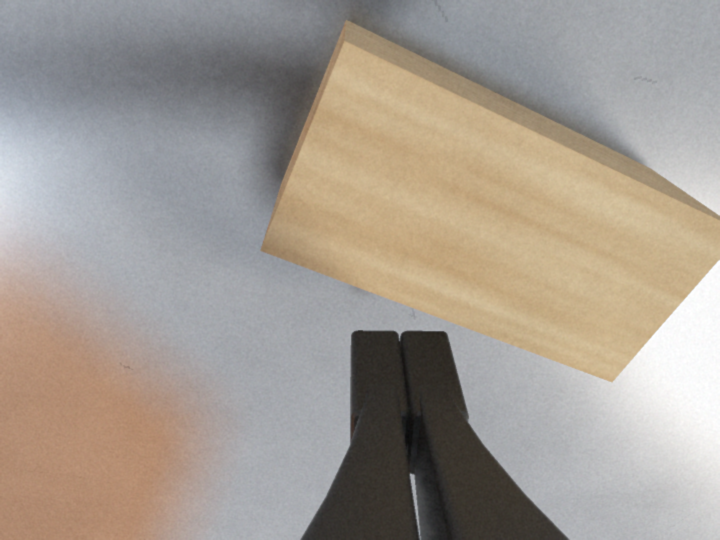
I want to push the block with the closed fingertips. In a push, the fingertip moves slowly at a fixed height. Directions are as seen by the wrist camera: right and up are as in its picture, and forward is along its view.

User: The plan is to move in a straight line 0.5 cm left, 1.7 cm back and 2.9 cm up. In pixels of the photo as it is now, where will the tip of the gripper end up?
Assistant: (376, 200)

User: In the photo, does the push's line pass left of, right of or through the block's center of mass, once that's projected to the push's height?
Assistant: Left of it

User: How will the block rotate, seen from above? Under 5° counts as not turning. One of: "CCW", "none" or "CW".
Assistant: CW

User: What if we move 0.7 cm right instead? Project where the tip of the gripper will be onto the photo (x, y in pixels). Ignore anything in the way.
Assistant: (431, 359)

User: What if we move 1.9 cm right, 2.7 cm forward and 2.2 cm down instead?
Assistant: (466, 431)
